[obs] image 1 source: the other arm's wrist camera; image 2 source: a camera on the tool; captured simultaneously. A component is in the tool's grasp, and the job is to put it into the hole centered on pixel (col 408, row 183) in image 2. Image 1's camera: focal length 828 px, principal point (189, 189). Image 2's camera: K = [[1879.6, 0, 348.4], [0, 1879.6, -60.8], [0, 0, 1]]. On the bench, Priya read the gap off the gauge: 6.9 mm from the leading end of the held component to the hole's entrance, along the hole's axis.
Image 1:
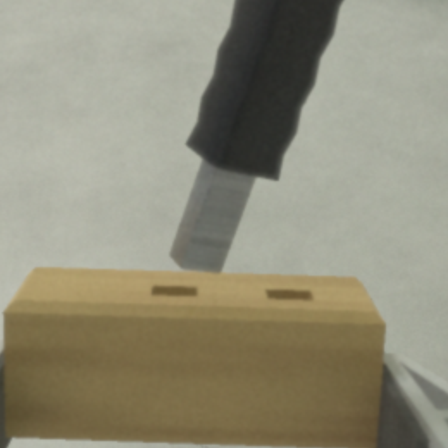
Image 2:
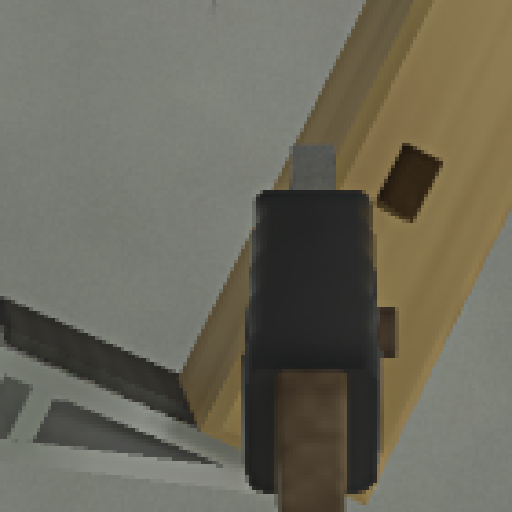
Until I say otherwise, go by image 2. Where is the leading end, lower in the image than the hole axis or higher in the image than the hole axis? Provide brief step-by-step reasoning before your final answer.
Leading end at (313, 176), hole at (408, 183)
Gap along the axis ≈ 6.9 mm
Pushed straight in, it lands at (299, 163)
Its miss has a component of 23.5 px up in the image
Scale that way ≈ 11.31 px/mm
Offset = 23.5 / 11.31 = 2.1 mm
=> higher

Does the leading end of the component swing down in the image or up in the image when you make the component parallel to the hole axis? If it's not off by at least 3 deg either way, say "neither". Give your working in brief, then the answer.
Leading end at (313, 176)
30 mm back along its center line: (312, 350)
If it were straight, that would be at (392, 246)
The difference has a component of 104.1 px down in the image
At about 14.51 px/mm, that's 104.1 / 14.51 = 7.2 mm
Its rear end leans asin(7.2 / 30) = 14° that way, so its leading end points up in the image
=> down

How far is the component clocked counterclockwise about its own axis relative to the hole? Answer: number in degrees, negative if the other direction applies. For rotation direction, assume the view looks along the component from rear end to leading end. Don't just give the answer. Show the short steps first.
Across its leading end, its midline runs from (291, 176) to (335, 176)
Matched to the hole, that would run from (293, 166) to (332, 185)
So it's rolled about 28° counterclockwise
=> 28

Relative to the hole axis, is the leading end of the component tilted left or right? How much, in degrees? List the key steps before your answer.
Leading end at (313, 176)
30 mm back along its center line: (312, 350)
If it were straight, that would be at (392, 246)
The difference has a component of 76.2 px left
At about 14.35 px/mm, that's 76.2 / 14.35 = 5.3 mm
Its rear end leans asin(5.3 / 30) = 10° that way, so its leading end points right
=> right, 10 deg
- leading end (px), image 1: (194, 264)
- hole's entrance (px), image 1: (174, 291)
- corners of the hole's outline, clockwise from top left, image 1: (152, 285), (197, 286), (197, 296), (150, 295)
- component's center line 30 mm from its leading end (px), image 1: (278, 30)
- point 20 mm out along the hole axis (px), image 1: (178, 146)
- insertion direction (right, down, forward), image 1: [-0.03, 0.98, 0.21]
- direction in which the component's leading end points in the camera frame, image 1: [-0.32, 0.91, 0.25]
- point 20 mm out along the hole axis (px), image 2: (467, 225)
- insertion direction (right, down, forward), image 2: [-0.20, -0.04, 0.98]
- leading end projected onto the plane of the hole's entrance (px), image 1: (193, 317)
